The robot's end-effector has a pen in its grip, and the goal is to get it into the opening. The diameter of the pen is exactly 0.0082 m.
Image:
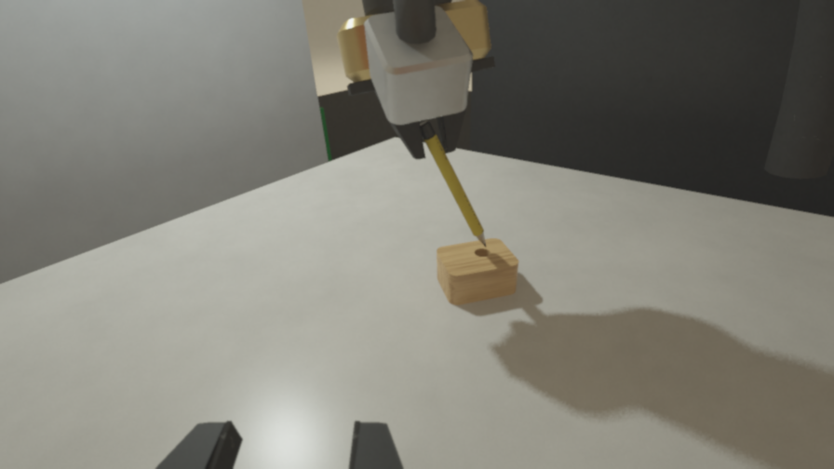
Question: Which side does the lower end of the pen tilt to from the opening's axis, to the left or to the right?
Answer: right
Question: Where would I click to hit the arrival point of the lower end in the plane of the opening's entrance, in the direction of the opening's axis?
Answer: (485, 251)
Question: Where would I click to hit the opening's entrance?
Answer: (482, 252)
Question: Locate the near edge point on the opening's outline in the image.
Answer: (482, 257)
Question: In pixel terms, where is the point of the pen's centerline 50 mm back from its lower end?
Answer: (455, 187)
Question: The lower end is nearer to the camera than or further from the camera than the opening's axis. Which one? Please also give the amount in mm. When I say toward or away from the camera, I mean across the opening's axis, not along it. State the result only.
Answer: further, 1.6 mm
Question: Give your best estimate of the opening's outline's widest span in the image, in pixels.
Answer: 16 px
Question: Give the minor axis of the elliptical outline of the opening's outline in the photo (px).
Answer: 8 px
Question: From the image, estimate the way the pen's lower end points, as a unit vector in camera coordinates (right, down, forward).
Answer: [0.47, 0.78, 0.41]
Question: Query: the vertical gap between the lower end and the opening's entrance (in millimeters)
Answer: 4.1 mm
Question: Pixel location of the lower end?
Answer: (485, 246)
